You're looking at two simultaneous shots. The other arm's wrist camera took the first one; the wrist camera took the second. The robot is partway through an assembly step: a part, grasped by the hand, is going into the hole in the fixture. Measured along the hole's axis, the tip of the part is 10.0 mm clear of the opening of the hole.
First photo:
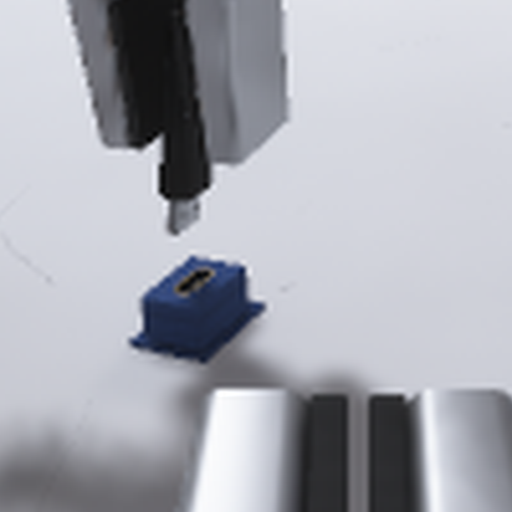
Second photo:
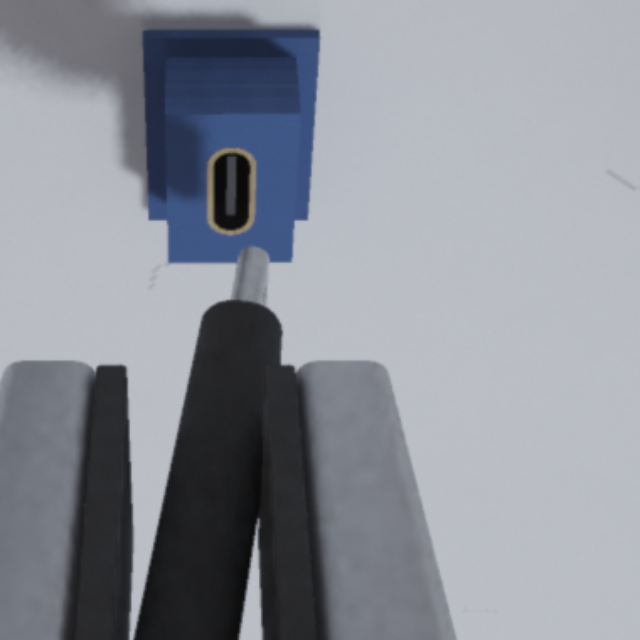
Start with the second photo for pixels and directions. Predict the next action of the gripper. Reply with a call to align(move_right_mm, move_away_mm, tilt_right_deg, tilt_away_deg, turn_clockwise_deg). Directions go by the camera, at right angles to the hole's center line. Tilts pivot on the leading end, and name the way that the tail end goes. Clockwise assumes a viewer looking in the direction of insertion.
align(-1.6, -1.0, 9, -1, 0)
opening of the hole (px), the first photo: [193, 281]
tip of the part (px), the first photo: [182, 225]
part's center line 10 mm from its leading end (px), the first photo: [185, 174]
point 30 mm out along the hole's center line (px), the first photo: [176, 120]
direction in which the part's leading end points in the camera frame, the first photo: [-0.10, 0.87, 0.48]
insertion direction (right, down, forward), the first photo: [0.05, 0.90, 0.44]
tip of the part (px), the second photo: [253, 280]
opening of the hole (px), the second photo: [231, 192]
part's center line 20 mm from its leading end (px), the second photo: [217, 476]
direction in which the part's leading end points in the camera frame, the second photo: [0.16, -0.69, 0.70]
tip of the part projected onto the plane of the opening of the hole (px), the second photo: [250, 200]
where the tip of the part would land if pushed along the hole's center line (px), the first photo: [188, 277]
